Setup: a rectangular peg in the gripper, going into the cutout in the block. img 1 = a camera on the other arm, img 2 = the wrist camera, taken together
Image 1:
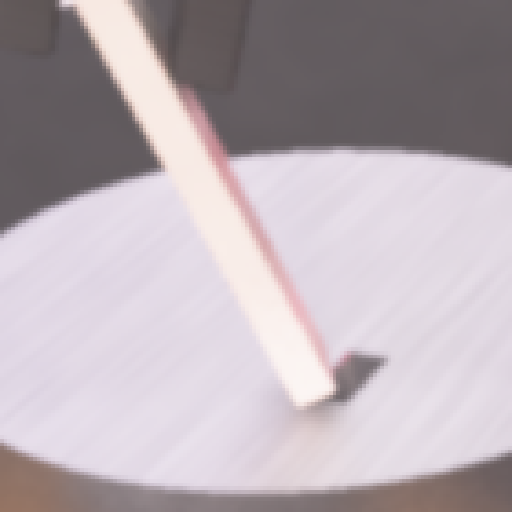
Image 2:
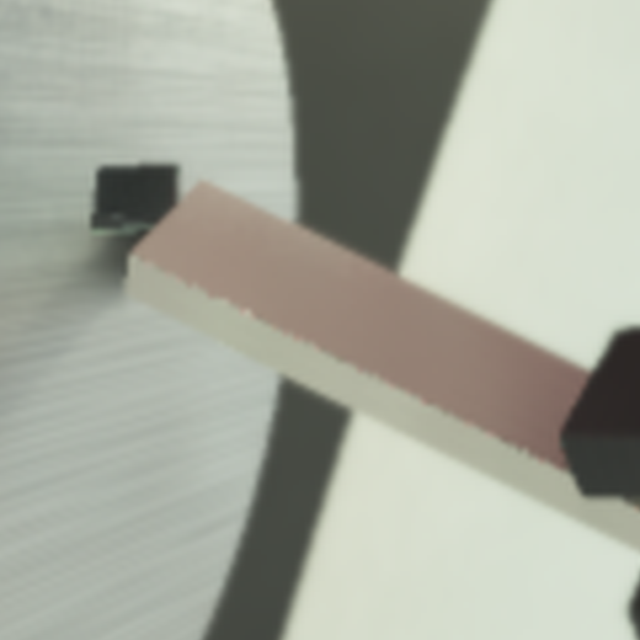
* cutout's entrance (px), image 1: [348, 376]
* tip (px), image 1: [312, 375]
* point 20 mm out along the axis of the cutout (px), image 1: [333, 225]
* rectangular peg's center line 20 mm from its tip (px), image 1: [237, 237]
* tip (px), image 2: [164, 235]
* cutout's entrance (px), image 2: [137, 197]
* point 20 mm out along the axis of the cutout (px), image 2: [349, 234]
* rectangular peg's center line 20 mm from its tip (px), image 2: [369, 337]
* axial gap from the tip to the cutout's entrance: 1 mm
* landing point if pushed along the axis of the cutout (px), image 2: [153, 233]
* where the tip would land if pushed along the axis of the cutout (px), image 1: [313, 384]
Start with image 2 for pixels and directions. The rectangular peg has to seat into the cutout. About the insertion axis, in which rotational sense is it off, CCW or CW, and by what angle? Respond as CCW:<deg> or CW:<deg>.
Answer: CCW:31
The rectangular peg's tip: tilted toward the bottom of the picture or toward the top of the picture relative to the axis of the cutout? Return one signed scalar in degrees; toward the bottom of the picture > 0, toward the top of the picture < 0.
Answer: -15
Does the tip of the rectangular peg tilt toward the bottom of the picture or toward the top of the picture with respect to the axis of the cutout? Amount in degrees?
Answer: 15° up
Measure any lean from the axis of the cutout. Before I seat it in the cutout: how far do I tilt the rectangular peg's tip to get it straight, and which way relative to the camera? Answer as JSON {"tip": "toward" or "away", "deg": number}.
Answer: {"tip": "away", "deg": 12}
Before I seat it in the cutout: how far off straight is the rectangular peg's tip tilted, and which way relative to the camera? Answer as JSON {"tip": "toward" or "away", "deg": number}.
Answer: {"tip": "toward", "deg": 12}
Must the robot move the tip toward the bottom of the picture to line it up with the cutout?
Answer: no
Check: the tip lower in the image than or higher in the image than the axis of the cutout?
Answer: lower
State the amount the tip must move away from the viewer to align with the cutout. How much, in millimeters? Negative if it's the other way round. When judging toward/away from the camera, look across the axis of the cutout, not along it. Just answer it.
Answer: -3
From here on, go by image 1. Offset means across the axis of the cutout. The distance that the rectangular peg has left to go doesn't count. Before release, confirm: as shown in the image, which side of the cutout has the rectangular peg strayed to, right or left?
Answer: Left
